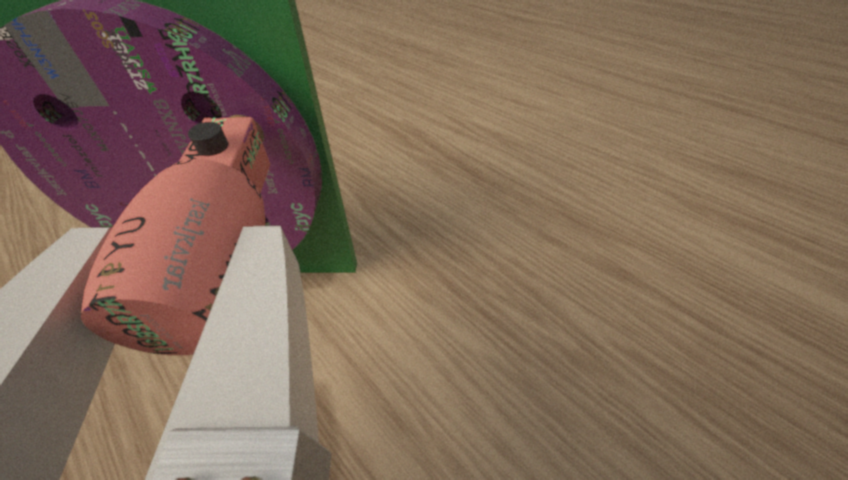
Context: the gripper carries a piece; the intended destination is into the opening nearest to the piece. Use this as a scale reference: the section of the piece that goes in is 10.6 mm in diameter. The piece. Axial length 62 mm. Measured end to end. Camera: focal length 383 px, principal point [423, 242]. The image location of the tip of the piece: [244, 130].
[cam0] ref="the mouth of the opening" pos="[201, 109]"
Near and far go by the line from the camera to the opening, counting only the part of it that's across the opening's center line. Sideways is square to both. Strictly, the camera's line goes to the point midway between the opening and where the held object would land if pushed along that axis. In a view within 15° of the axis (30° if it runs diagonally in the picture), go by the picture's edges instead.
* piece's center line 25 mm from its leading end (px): [217, 191]
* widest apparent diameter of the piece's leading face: 40 px
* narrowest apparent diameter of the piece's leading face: 27 px
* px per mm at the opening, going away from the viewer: 2.7
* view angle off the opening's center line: 40°
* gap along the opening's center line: 0.31 cm
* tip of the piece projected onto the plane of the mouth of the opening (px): [248, 125]
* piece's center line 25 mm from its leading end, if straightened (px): [207, 185]
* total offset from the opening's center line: 1.26 cm
